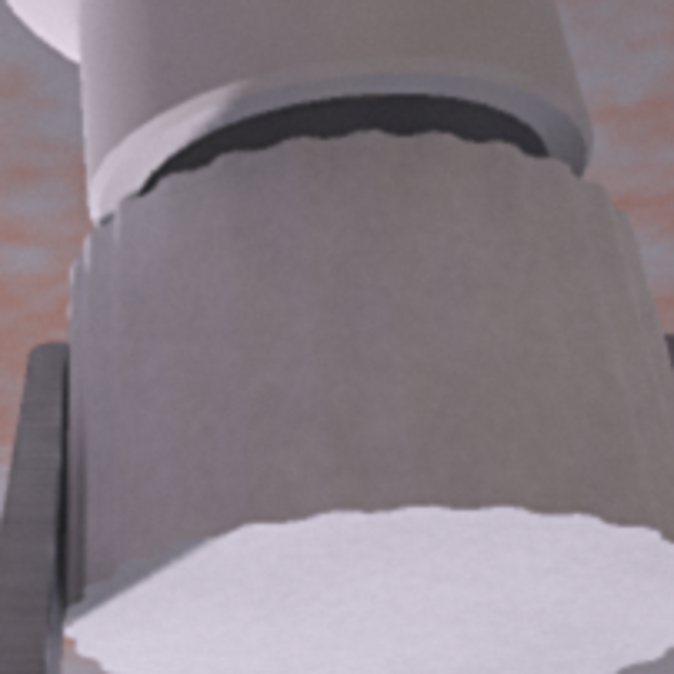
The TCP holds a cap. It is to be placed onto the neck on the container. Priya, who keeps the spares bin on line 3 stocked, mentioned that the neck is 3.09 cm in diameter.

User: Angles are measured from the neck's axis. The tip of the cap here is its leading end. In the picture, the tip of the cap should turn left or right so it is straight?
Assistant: left
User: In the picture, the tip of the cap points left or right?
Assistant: right
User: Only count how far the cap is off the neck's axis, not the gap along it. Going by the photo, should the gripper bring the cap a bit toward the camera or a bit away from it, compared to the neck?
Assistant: A bit toward the camera, 9.2 mm.
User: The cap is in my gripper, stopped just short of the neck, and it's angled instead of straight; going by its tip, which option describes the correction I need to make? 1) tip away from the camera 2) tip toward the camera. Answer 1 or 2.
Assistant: 2
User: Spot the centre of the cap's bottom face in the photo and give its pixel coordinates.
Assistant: (349, 286)
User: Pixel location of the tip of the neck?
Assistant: (340, 196)
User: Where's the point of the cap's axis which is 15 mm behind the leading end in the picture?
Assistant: (377, 519)
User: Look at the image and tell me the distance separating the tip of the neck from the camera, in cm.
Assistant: 9.2 cm
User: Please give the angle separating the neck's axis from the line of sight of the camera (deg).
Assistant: 65
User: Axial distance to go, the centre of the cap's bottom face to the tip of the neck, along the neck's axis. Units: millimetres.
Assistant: 2.2 mm
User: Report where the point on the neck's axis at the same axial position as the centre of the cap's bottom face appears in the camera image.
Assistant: (345, 228)
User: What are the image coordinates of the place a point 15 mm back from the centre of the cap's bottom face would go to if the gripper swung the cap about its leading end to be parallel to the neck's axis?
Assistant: (389, 525)
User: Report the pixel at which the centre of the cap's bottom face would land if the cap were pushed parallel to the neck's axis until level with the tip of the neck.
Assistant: (343, 255)
